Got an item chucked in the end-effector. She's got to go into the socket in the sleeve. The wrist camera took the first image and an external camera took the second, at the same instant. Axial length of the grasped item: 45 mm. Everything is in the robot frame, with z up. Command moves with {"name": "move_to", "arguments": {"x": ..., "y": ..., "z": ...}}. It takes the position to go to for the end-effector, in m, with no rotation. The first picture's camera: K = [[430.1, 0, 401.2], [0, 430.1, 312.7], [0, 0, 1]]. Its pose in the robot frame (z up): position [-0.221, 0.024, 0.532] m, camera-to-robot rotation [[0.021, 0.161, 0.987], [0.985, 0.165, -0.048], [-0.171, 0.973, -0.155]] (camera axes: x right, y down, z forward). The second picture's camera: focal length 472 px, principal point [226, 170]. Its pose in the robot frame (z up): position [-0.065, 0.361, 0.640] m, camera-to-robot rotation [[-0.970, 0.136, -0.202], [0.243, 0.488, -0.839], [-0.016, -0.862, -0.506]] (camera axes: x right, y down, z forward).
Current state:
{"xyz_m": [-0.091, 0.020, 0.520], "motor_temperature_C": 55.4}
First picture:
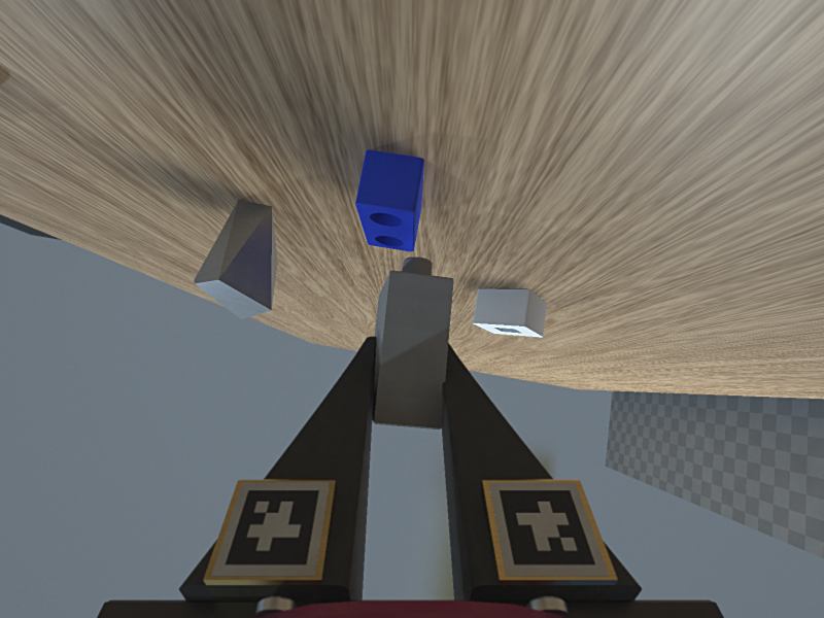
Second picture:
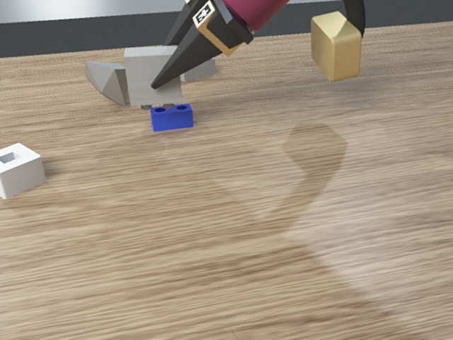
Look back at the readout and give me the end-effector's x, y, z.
[-0.091, 0.020, 0.520]
